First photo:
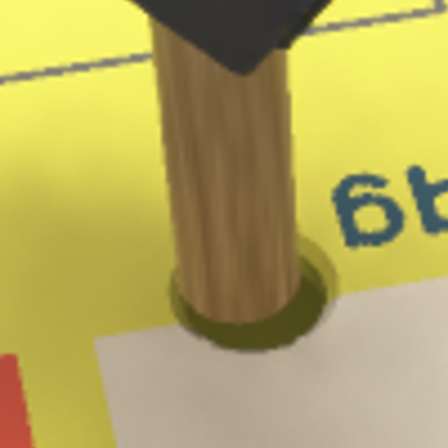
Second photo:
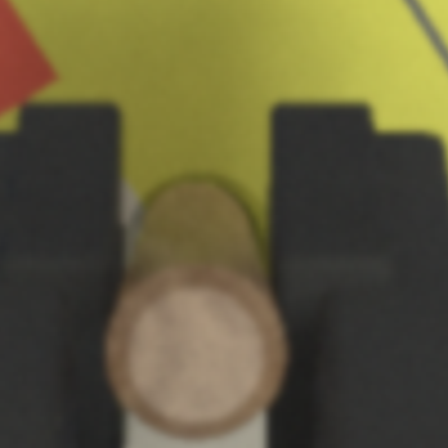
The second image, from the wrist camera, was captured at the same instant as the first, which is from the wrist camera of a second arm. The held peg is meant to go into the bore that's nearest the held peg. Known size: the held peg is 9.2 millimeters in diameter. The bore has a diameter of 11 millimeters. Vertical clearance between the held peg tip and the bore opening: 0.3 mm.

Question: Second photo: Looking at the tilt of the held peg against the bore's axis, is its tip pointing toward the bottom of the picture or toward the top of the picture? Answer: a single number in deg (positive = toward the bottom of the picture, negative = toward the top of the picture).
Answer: -1.3
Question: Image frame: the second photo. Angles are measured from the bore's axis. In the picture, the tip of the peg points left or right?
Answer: right
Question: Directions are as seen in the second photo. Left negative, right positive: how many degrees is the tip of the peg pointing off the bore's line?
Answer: 1.8°
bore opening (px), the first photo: (254, 288)
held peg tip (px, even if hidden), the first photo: (239, 285)
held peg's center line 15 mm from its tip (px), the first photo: (228, 150)
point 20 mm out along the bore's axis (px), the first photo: (237, 96)
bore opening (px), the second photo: (199, 248)
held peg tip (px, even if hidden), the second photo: (195, 236)
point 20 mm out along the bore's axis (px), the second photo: (208, 264)
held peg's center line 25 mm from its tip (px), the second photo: (195, 263)
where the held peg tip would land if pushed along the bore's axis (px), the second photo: (195, 236)
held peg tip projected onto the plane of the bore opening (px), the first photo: (239, 288)
